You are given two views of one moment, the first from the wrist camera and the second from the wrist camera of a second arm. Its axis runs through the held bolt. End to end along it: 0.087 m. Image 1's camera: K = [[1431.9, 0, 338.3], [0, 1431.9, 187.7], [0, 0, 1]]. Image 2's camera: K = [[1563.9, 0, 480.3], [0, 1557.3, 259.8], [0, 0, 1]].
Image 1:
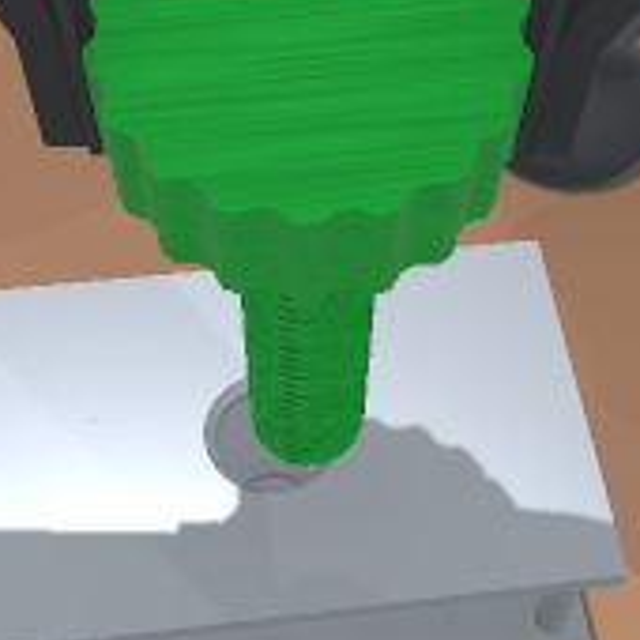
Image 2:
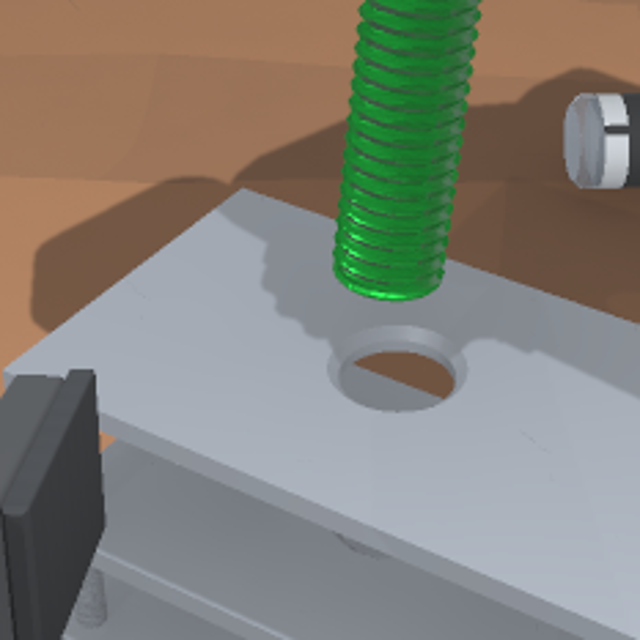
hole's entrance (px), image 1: [272, 431]
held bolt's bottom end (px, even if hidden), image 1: [307, 413]
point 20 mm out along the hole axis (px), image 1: [271, 359]
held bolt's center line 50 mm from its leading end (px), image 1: [308, 239]
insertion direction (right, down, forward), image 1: [-0.03, 0.62, 0.79]
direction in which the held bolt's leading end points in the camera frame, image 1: [-0.02, 0.51, 0.86]
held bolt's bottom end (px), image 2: [387, 275]
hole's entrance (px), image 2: [397, 367]
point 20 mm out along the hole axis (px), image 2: [401, 250]
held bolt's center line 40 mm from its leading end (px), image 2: [420, 6]
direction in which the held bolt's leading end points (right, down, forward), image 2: [-0.14, 0.87, 0.47]
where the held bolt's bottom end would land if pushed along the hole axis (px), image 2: [385, 341]
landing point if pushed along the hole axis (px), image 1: [306, 453]
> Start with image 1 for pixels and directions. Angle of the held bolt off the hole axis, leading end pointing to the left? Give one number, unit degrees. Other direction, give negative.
-1
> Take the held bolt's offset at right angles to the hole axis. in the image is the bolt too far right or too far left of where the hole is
too far right
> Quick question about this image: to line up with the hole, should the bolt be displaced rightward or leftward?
It should be displaced leftward.
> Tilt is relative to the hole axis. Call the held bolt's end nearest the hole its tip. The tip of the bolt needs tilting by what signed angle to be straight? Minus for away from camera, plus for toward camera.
+7°
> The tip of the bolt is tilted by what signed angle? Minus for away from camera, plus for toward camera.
-7°
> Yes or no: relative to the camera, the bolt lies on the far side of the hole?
No
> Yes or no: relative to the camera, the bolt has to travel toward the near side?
No
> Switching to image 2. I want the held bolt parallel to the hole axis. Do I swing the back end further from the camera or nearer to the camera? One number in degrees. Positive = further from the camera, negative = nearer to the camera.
-6
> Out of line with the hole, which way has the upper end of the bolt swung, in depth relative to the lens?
Away from the lens
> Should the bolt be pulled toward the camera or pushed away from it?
pulled
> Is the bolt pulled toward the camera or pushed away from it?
pushed
